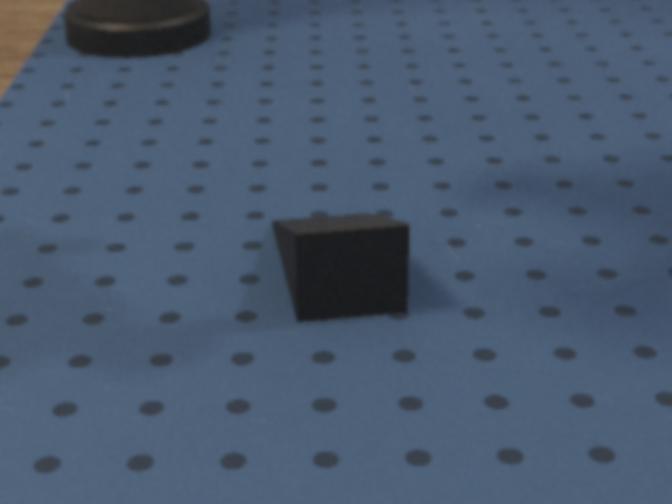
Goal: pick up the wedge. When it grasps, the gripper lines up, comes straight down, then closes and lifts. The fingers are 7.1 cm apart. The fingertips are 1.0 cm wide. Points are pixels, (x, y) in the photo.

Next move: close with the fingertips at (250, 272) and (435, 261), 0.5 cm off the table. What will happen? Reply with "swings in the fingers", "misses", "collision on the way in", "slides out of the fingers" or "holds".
holds
